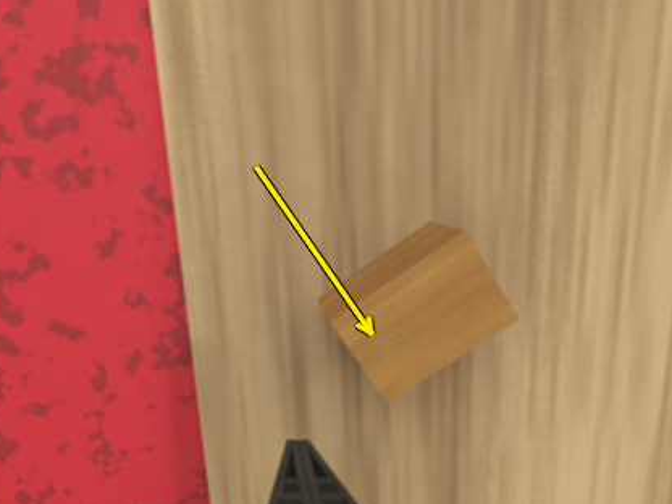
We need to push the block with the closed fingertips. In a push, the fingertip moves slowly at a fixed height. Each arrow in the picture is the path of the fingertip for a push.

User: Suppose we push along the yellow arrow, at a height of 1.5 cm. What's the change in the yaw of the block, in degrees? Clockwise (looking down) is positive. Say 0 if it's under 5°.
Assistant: -38
